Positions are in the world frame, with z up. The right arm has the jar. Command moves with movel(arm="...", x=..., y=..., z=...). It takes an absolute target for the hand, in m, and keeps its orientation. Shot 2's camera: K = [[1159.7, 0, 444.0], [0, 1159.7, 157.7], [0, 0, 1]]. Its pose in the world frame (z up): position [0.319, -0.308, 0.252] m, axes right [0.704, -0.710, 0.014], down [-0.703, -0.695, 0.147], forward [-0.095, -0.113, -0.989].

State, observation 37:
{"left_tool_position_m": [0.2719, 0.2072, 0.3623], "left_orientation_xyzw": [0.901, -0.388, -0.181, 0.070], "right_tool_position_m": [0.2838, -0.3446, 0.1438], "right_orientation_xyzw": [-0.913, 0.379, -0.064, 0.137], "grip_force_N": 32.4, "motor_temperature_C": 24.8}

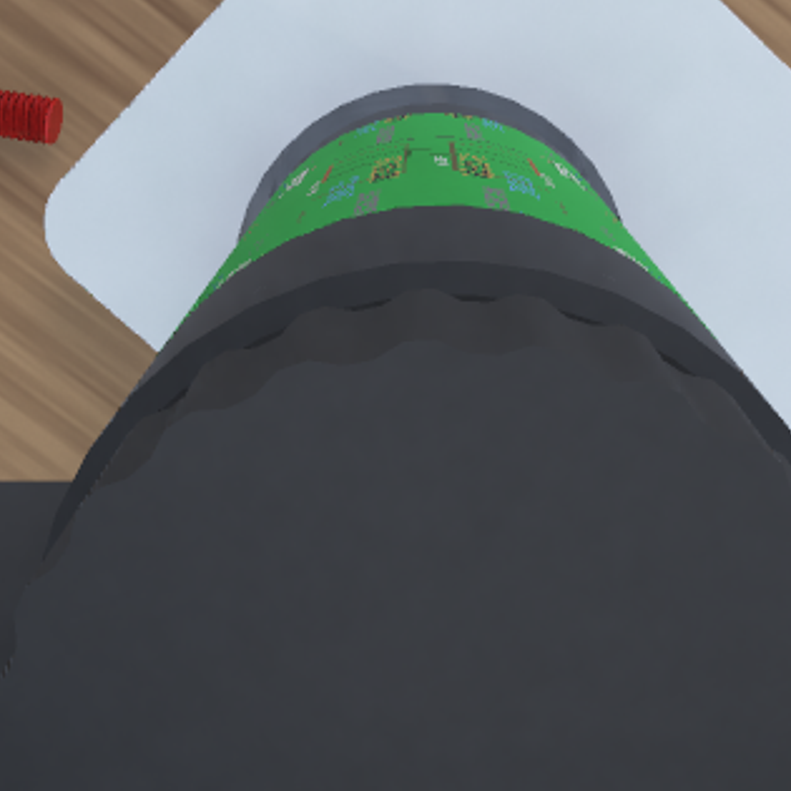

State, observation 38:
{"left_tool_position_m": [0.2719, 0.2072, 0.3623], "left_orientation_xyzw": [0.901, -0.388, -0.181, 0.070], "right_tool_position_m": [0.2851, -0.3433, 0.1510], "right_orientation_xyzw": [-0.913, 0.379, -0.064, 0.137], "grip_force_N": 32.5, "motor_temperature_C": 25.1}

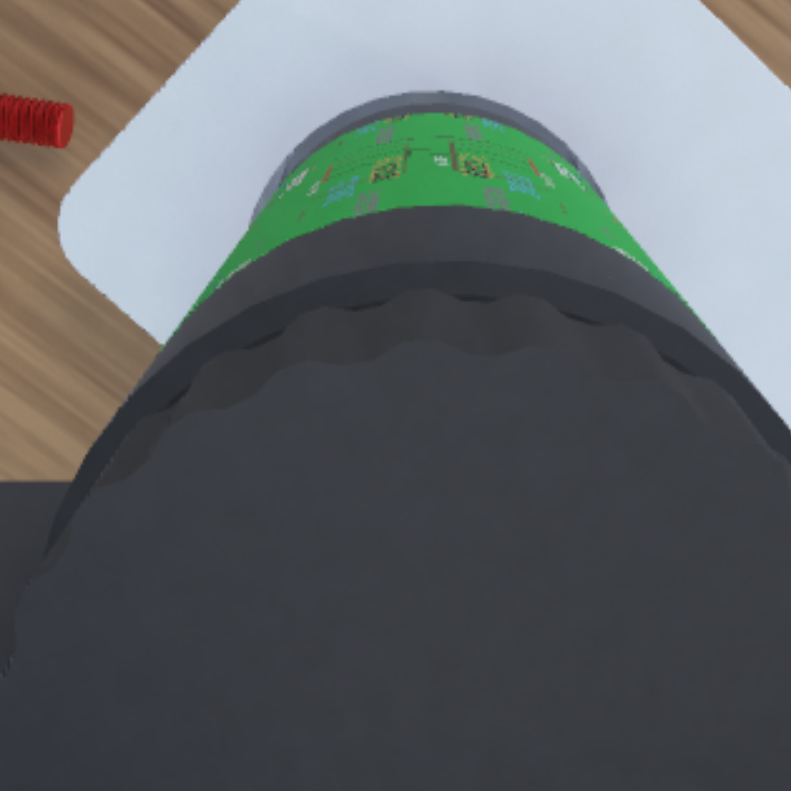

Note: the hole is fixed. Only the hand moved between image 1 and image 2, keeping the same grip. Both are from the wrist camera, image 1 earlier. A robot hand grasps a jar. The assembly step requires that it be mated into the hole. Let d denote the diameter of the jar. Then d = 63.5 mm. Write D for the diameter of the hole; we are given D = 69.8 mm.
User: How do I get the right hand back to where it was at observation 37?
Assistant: movel(arm="right", x=0.2838, y=-0.3446, z=0.1438)
